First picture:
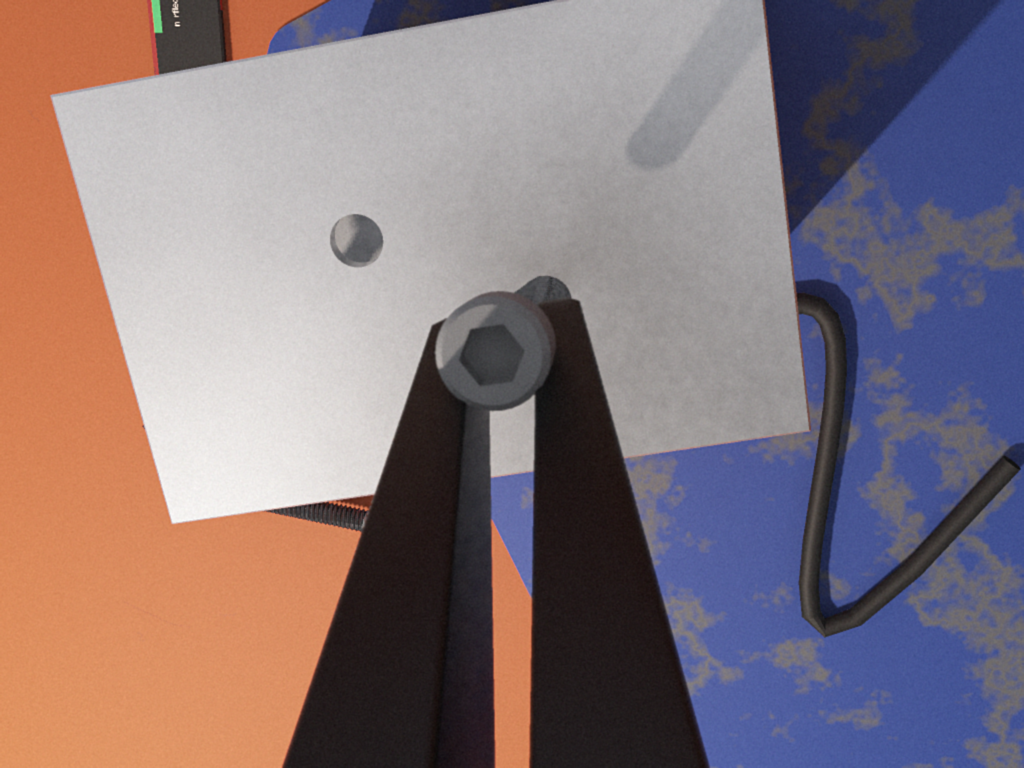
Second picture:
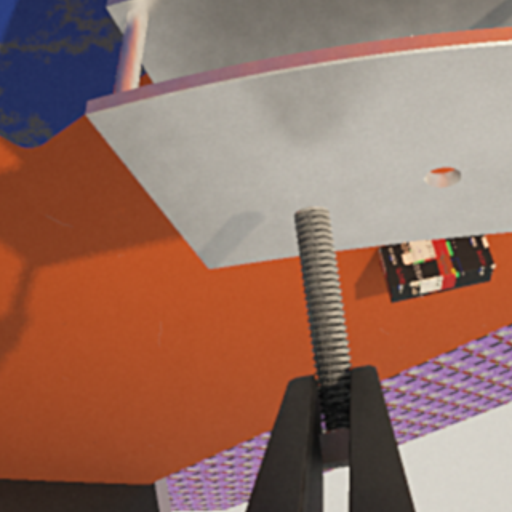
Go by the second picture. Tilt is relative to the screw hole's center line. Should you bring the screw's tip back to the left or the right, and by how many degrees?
The right, 4°
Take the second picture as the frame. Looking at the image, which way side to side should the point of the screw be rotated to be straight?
Right
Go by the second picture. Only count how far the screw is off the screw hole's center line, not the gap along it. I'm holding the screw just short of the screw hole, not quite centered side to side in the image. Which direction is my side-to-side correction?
Rightward.
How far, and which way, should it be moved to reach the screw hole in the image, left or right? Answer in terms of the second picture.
30.2 mm right
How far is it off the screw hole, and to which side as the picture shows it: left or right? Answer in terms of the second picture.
30.2 mm to the left
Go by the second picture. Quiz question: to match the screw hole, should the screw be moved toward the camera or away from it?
Away from it
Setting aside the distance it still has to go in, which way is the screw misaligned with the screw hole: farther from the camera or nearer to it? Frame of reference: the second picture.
Nearer
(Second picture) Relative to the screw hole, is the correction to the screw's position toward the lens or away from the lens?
Away from the lens
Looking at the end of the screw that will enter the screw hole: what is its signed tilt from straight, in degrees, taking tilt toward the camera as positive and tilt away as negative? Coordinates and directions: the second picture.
8°
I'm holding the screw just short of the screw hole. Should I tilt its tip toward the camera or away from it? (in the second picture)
Away from the camera.
